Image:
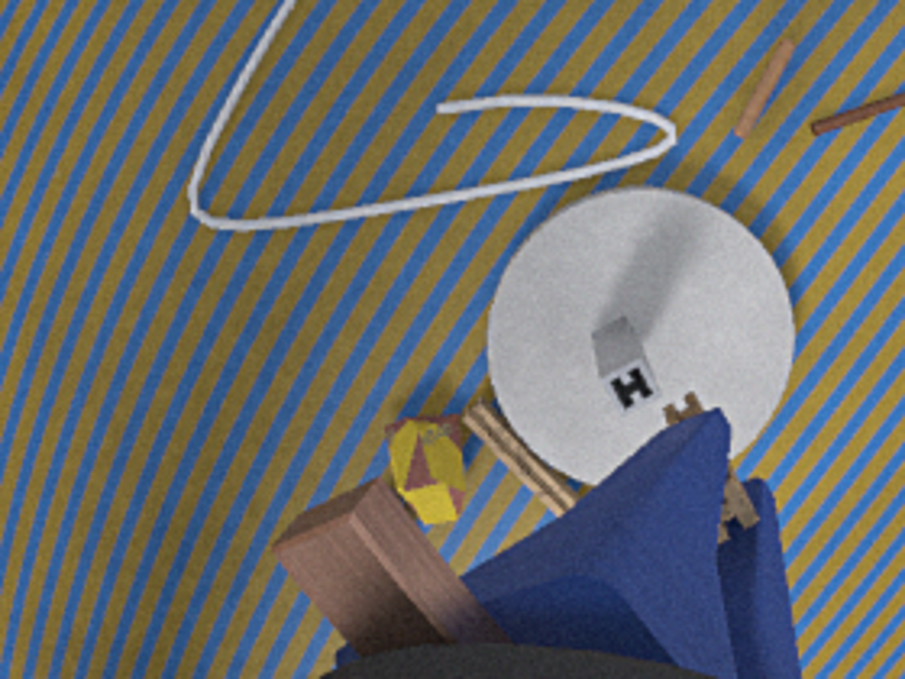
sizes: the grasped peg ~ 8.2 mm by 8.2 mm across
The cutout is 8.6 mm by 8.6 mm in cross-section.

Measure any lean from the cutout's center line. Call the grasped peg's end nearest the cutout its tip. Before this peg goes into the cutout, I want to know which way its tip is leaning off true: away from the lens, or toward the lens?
Away from the lens
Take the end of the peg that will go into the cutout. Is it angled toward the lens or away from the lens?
Away from the lens
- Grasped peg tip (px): [686, 413]
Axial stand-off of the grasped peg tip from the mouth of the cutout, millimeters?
Hard to tell at this size: about 7 to 30 mm. A closer look would help.
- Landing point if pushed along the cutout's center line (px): [671, 381]
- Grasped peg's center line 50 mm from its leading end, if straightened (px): [731, 507]
